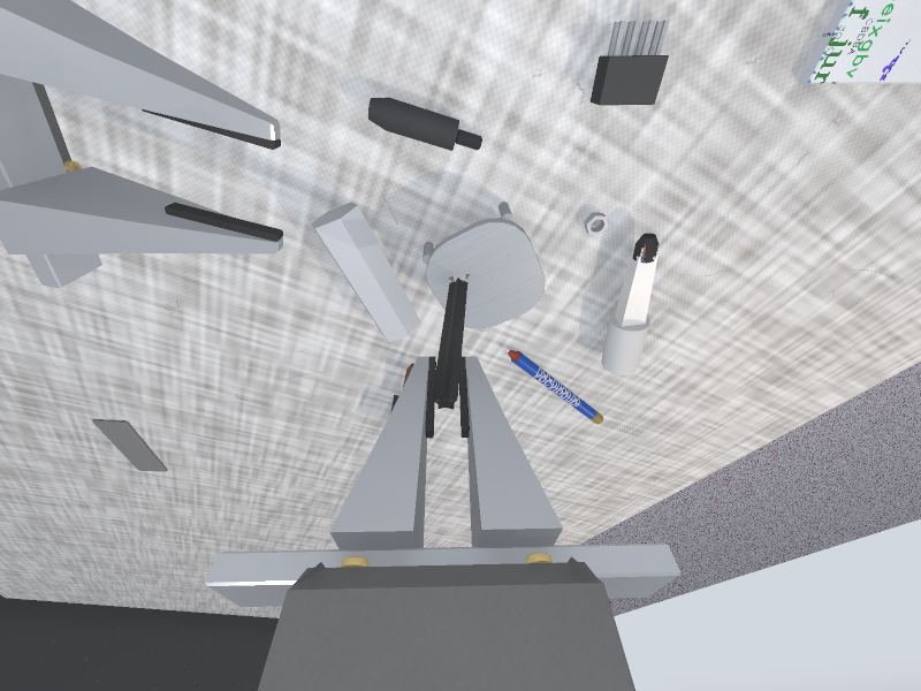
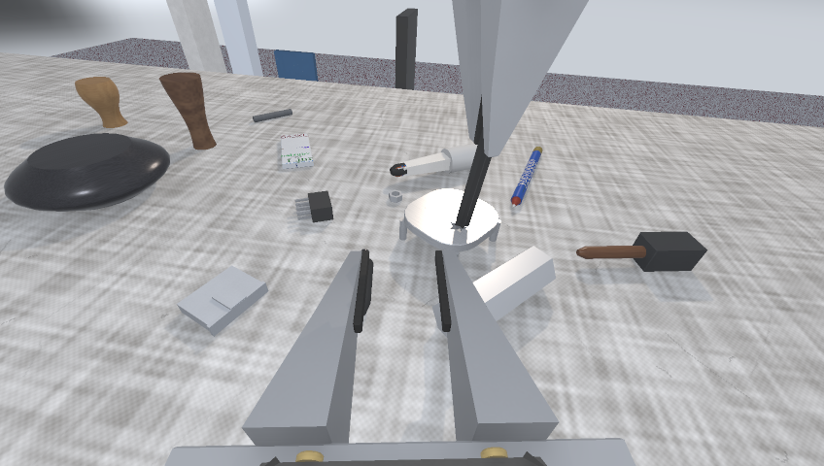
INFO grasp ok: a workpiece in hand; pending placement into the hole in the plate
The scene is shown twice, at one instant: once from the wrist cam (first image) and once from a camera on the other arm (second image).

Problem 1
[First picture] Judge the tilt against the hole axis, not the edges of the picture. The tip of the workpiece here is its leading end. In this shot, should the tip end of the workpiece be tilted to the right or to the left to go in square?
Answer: It should be tilted to the left.
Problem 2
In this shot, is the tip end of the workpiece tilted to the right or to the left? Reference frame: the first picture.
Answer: It's tilted to the right.
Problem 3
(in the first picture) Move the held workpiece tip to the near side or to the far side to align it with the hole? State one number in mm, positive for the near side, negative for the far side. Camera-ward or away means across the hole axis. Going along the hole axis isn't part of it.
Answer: 1.9
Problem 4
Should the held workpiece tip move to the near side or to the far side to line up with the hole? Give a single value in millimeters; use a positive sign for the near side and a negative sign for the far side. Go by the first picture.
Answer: 1.9
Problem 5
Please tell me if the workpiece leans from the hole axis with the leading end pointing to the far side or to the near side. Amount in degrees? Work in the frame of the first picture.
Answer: Near side, 3°
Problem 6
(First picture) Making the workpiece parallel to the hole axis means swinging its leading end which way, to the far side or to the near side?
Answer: Far side
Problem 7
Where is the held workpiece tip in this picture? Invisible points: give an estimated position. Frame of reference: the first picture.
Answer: [459, 284]
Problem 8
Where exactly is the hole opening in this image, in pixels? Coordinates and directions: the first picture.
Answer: [459, 279]
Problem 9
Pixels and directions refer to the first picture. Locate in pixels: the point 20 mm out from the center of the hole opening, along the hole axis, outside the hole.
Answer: [460, 302]
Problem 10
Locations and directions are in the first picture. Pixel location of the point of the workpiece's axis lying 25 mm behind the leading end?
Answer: [455, 316]
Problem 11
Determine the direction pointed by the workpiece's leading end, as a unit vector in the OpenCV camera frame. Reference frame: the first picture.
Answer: [0.07, -0.68, 0.73]
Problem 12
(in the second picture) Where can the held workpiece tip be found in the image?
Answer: [461, 224]
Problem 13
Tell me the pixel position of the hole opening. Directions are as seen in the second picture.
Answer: [457, 226]
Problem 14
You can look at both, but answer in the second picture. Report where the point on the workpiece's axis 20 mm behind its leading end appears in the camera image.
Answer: [469, 198]
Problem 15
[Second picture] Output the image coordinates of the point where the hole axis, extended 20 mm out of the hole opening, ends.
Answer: [462, 199]
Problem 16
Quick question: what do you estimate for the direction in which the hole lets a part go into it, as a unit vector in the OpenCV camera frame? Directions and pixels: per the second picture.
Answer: [-0.05, 0.77, 0.63]
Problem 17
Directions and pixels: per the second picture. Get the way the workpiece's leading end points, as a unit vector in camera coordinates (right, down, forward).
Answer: [-0.13, 0.72, 0.68]
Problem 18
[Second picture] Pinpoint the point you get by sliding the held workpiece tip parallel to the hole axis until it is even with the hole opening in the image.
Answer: [460, 226]
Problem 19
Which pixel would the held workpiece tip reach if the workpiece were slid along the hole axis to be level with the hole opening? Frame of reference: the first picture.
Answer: [458, 282]
